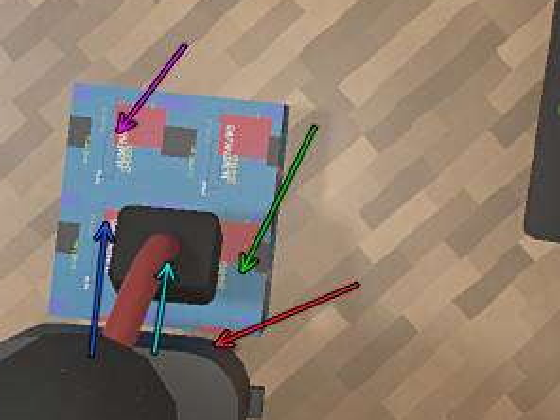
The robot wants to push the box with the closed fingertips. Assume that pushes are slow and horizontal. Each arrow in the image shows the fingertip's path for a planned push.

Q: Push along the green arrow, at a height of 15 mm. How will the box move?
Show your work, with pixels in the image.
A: The push goes from (314, 127) to (242, 271).
In the image, it goes mostly down.
The center of mass is at (172, 207).
The push's line passes right of the center of mass.
Pushing down, right of the center of mass, turns it clockwise.
Answer: It slides, and turns clockwise by about 10° (seen from above).
